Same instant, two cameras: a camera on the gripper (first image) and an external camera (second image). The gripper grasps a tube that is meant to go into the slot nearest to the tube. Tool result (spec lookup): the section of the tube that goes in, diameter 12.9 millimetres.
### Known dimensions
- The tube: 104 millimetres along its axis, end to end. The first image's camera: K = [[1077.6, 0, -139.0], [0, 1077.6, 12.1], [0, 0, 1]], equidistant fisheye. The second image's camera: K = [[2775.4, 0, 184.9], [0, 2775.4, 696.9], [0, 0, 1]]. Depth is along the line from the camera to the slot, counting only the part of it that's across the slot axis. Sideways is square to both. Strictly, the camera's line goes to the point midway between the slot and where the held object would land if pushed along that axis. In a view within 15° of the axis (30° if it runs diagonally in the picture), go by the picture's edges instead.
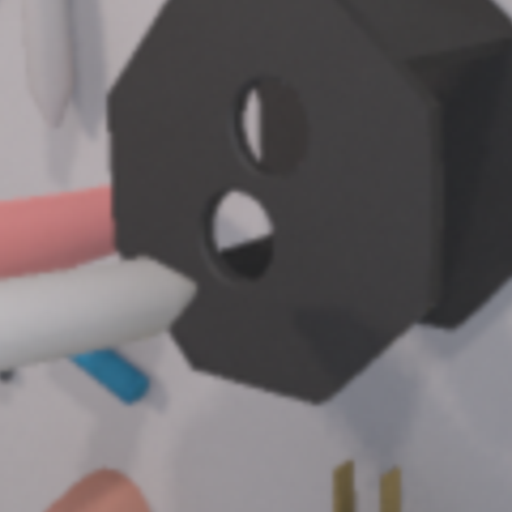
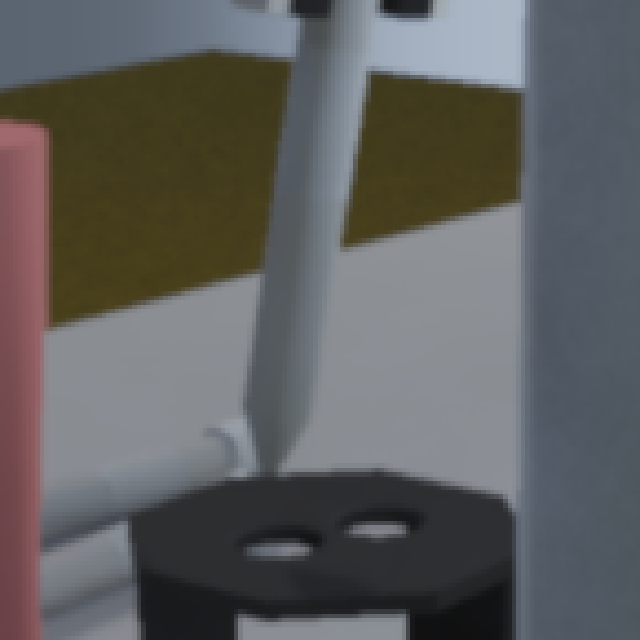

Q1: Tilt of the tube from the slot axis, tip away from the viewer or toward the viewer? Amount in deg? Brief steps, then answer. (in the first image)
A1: If it were straight, the tube would be seen about 46° from end-on
It's seen about 38° from end-on
Its tail end leans 46 - 38 = 8° toward the viewer, so its tip points away from the viewer
Answer: Away, 8°
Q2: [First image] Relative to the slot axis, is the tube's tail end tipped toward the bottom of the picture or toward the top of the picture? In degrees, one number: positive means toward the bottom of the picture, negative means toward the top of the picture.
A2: -4
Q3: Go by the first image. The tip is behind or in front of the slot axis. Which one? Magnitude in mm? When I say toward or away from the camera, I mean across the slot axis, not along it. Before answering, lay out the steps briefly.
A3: The first image: tip at (188,289), slot at (234,239)
The second image: tip at (268,472), slot at (277,539)
Let g be the gap along the axis, d the offset away from the first image's camera, and s the offset downward in the first image
s ≈ 5.7 mm
In the first image it looks 9.9 mm out along the axis: 0.68 g + 0.73 d - 0.02 s = 9.9
In the second image it looks -1.5 mm across the axis (right is positive): -0.95 d - 0.31 s = -1.5
Solving: g = 15.0 mm, d = -0.3 mm
Answer: In front, 0.3 mm
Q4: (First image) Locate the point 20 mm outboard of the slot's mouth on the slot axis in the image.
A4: (155,263)
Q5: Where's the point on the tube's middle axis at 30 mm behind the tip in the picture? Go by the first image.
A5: (66,313)
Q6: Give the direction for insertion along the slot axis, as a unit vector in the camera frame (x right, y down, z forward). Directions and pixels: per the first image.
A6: [0.87, -0.07, 0.49]
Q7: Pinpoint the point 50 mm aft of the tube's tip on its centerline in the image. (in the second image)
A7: (309,202)
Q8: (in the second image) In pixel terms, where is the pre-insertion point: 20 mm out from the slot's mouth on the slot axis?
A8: (275,436)
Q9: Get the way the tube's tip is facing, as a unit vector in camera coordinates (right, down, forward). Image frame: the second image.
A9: [-0.14, 0.93, 0.35]
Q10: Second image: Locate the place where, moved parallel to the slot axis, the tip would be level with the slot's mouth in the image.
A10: (269,549)
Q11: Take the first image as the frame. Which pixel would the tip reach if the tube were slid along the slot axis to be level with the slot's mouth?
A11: (245,269)
